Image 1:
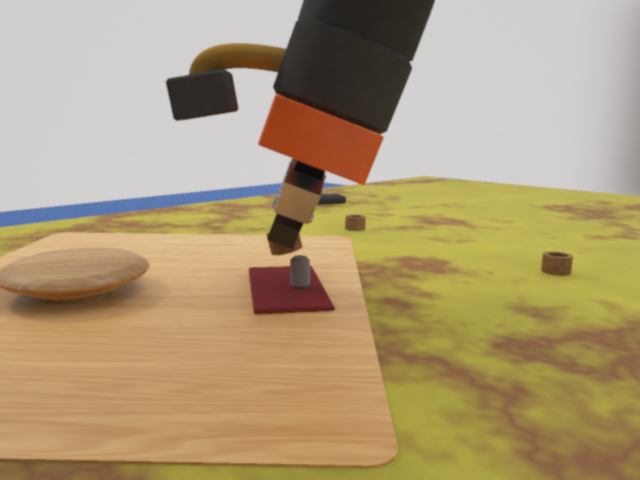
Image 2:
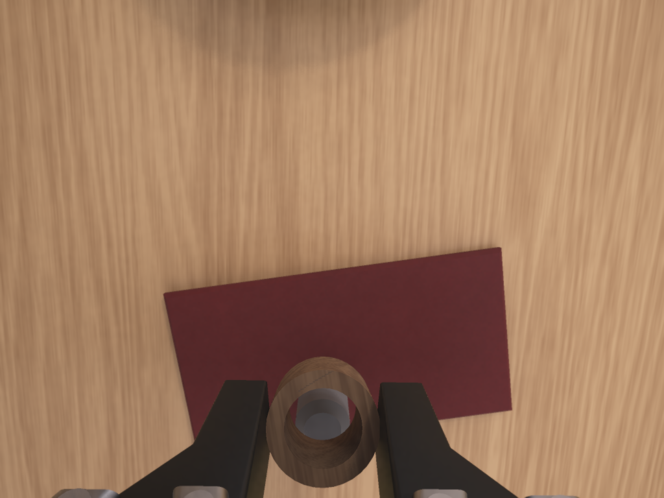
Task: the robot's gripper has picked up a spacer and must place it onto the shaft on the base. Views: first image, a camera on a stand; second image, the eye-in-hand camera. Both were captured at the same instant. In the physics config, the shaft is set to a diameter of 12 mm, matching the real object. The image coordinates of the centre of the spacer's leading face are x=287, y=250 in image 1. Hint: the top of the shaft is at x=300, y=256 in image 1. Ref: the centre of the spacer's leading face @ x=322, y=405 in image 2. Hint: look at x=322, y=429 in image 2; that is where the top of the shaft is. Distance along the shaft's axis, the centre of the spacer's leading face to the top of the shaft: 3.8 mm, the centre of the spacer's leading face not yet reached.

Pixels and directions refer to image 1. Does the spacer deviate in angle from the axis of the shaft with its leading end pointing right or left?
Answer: Right

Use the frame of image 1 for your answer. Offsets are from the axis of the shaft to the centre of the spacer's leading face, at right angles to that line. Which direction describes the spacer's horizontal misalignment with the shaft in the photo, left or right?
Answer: Left

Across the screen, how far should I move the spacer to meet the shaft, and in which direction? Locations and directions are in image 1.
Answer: 8 mm to the right
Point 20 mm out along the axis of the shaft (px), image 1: x=300, y=224
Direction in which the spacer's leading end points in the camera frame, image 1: [0.23, 0.95, 0.19]
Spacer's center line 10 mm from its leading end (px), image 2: x=323, y=422
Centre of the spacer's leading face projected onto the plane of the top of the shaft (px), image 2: x=322, y=395
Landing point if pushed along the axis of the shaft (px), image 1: x=287, y=256

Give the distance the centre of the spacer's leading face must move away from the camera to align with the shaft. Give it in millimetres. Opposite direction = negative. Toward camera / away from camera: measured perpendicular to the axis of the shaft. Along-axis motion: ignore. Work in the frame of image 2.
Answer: 8

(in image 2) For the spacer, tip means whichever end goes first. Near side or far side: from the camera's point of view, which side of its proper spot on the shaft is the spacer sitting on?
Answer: Near side
